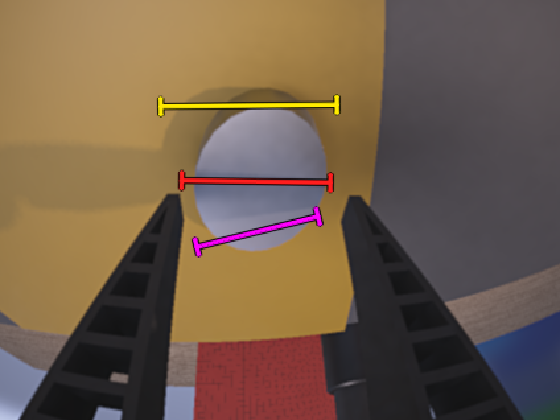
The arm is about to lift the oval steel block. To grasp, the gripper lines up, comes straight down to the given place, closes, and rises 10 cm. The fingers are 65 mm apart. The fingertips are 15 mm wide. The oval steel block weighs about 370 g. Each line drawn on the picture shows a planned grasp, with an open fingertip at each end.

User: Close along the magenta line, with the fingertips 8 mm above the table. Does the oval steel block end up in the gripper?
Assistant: No
